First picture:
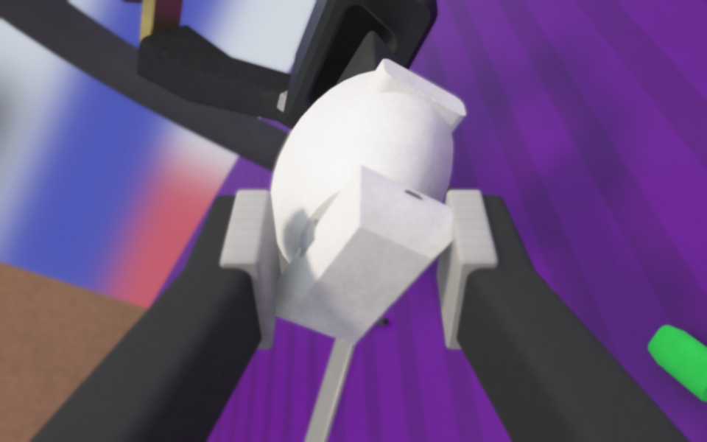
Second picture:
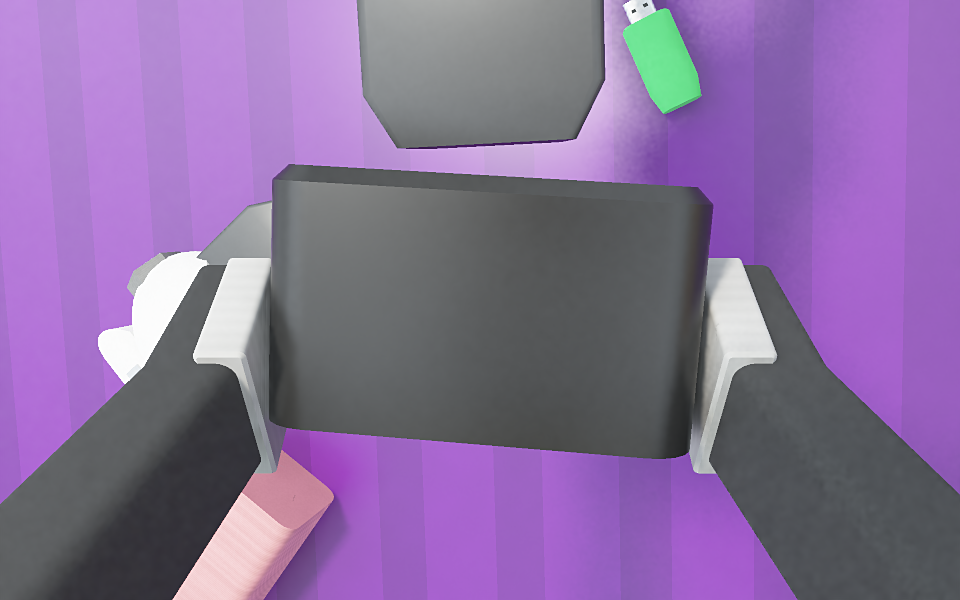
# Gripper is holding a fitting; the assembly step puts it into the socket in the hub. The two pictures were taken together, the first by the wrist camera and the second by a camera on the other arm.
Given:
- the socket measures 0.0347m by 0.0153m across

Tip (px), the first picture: (359, 77)
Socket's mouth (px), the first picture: (352, 68)
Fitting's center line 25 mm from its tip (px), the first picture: (358, 125)
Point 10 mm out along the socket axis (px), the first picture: (350, 88)
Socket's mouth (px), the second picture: (491, 175)
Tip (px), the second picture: (490, 144)
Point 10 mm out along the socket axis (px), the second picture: (496, 97)
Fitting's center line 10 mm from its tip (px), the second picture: (487, 67)
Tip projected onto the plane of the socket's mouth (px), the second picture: (488, 175)
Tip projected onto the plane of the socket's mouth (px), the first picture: (359, 69)

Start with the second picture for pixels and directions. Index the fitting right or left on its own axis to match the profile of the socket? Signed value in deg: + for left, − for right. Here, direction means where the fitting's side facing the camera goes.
-7

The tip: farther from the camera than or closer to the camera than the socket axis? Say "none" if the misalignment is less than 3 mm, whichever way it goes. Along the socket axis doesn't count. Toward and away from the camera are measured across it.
none

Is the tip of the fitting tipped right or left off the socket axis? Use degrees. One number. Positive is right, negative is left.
6

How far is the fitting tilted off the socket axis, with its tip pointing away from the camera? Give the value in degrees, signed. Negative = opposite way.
0

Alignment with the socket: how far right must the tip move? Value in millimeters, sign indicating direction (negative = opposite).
0
